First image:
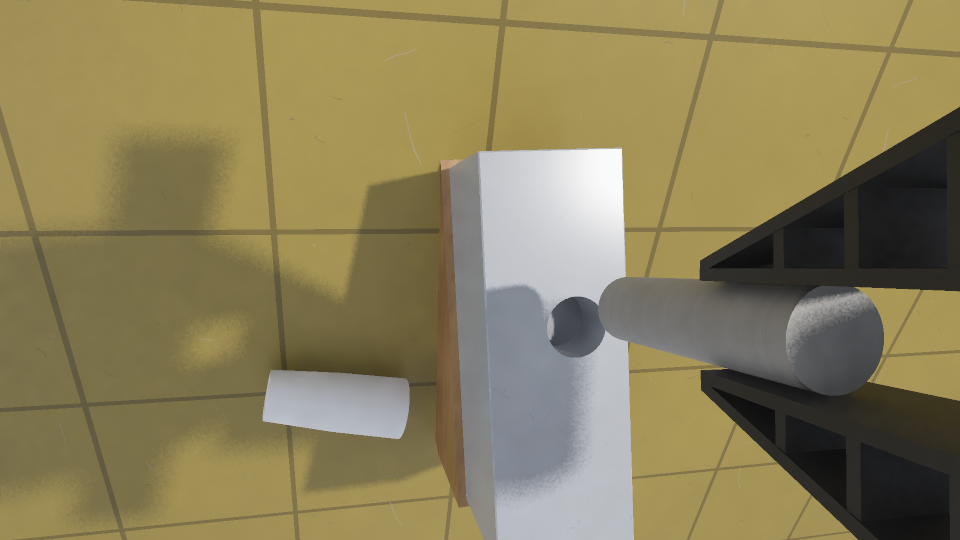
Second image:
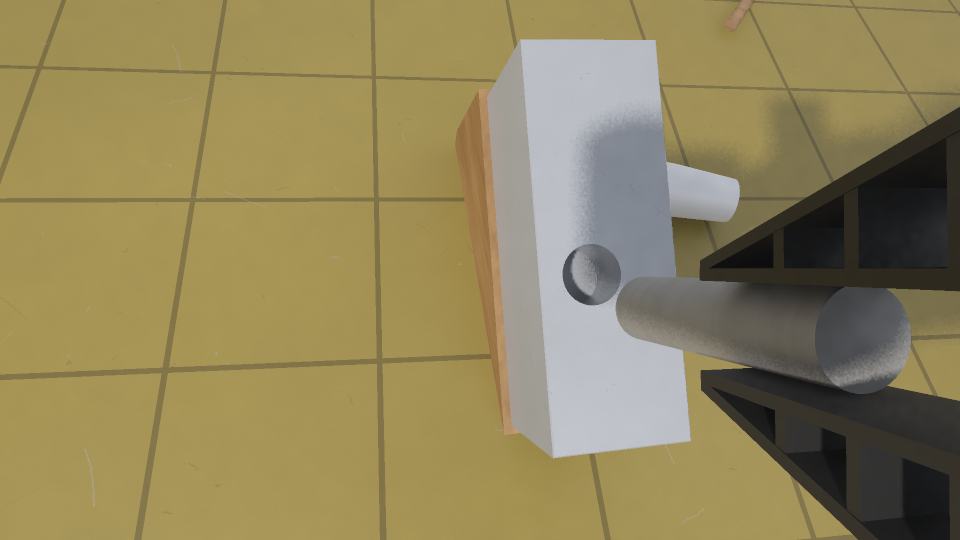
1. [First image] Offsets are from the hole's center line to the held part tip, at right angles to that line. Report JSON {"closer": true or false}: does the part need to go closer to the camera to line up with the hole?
{"closer": false}

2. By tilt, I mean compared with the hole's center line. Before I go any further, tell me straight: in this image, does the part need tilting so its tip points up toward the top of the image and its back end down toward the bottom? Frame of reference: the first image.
Yes

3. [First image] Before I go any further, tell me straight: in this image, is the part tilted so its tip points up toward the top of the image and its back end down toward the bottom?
No

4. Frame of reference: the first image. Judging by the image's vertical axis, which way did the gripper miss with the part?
Up

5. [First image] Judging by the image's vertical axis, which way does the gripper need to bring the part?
Down

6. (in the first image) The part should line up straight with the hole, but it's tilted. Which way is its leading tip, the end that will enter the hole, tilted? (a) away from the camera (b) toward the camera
a

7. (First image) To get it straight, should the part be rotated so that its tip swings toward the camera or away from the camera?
Toward the camera

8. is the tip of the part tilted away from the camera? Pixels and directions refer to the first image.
yes
